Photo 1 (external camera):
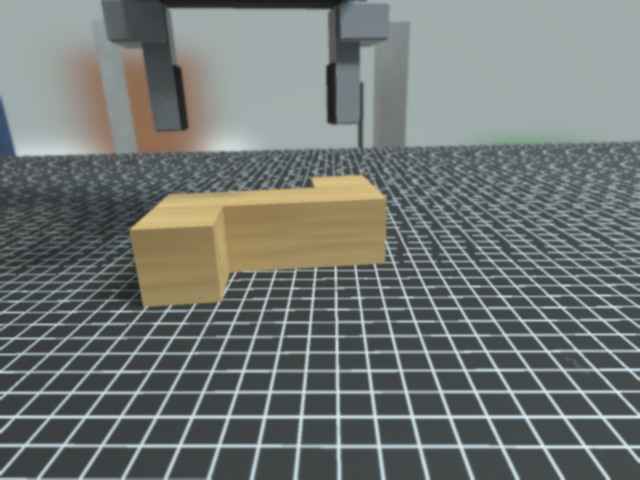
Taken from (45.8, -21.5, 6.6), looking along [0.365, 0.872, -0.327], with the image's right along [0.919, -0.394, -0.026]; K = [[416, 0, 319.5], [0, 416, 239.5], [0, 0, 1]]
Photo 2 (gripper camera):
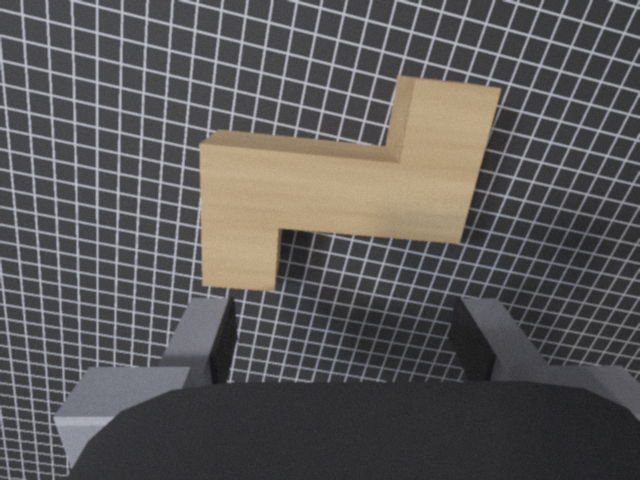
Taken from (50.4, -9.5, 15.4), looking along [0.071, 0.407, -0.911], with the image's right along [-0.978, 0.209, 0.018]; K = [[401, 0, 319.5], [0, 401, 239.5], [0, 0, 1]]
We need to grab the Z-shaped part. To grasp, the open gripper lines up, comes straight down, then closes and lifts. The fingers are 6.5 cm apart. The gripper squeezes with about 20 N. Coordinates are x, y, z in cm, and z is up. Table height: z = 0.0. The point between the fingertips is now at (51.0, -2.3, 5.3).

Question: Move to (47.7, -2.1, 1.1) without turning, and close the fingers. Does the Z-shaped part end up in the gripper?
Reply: No

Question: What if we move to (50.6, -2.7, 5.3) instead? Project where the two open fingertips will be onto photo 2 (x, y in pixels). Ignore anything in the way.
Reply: (244, 305) and (462, 305)

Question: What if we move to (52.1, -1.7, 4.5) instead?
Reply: (213, 324) and (410, 323)

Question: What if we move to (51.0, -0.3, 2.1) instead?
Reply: (266, 311) and (429, 311)

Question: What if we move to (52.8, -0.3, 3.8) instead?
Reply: (213, 348) and (392, 347)
